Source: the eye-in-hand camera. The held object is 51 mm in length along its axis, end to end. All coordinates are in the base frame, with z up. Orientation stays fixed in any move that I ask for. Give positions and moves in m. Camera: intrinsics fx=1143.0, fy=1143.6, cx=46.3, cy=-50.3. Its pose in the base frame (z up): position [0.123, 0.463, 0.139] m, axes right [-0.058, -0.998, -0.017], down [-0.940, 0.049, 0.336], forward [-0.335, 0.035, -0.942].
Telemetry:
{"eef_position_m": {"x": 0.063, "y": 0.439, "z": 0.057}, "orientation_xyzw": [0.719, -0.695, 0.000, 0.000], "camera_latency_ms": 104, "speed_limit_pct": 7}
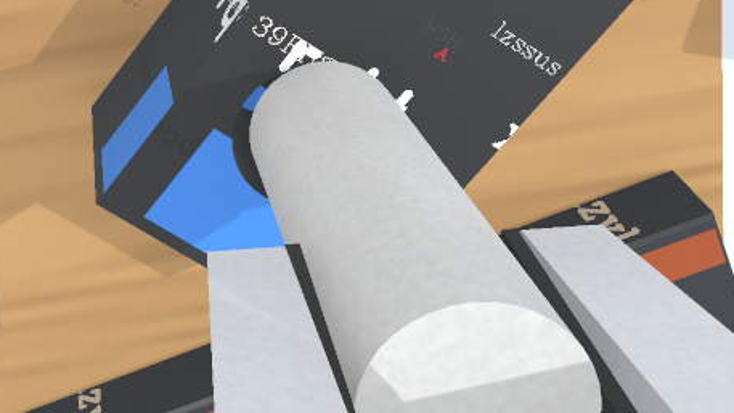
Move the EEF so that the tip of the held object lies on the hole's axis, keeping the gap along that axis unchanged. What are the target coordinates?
{"x": 0.061, "y": 0.440, "z": 0.057}
